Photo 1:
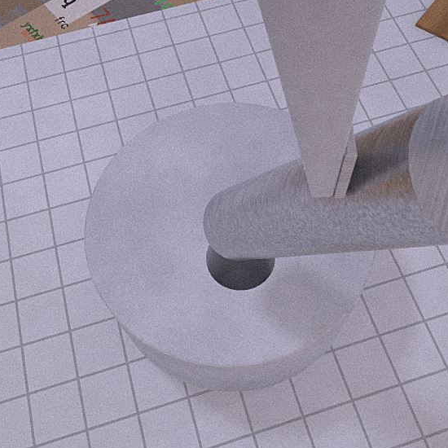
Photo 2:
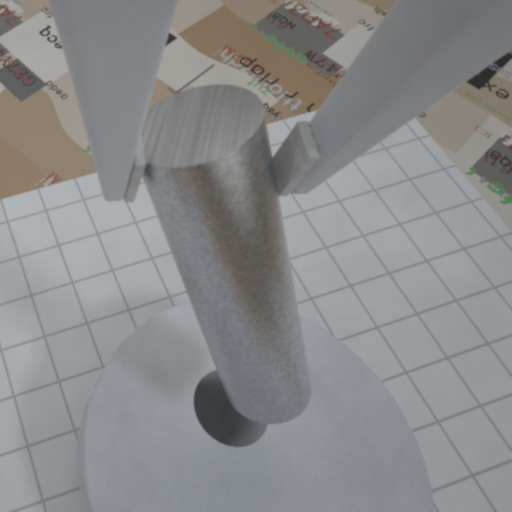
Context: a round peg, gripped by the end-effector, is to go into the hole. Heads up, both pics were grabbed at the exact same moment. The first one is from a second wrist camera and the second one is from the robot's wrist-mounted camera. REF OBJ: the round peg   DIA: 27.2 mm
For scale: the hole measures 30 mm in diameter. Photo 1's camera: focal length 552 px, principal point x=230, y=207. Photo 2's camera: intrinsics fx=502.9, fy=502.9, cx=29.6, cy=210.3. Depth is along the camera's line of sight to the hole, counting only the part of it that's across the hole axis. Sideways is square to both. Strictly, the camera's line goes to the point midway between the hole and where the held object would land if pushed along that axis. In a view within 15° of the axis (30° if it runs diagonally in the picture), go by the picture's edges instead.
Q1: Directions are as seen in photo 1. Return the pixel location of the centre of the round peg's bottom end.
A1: x=238, y=223
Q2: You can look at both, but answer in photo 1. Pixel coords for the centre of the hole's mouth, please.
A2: x=240, y=257
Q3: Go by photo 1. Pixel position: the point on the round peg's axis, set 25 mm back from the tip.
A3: x=266, y=216
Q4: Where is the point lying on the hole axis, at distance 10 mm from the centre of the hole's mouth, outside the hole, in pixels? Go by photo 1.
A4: x=240, y=248
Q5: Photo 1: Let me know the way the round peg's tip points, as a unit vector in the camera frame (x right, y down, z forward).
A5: [-0.36, 0.12, 0.93]
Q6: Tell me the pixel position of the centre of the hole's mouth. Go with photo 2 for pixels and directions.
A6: x=231, y=406
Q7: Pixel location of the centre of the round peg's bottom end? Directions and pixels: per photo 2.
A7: x=266, y=384
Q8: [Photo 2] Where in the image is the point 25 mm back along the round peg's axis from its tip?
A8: x=255, y=346
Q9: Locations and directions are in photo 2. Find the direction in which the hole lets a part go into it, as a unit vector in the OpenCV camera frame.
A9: [0.03, 0.47, 0.88]
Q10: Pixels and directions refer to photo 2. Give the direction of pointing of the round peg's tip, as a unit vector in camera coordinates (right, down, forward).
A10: [0.41, 0.69, 0.59]
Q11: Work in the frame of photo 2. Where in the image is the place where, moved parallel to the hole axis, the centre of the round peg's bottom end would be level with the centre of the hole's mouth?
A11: x=230, y=399
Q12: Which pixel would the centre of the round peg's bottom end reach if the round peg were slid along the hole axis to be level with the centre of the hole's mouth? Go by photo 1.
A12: x=240, y=262
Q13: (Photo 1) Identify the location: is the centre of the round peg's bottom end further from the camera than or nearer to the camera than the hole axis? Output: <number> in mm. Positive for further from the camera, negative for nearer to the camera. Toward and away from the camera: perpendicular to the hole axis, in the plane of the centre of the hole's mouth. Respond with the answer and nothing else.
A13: -2.5
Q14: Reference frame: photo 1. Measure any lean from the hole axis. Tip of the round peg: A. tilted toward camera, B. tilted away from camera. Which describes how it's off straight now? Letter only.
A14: B
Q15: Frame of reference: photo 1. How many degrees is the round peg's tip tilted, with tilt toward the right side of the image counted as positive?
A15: -22°
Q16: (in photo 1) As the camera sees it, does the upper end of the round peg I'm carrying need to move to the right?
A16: No
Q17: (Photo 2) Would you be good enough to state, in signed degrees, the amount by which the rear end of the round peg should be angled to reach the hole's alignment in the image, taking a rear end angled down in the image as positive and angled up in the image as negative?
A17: +26°
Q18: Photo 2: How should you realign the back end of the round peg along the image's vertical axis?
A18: Tilt it down
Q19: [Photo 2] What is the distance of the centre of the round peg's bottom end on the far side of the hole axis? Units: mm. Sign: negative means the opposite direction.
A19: 1.1
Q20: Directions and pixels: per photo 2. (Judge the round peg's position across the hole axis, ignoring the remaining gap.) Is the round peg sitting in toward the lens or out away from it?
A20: out
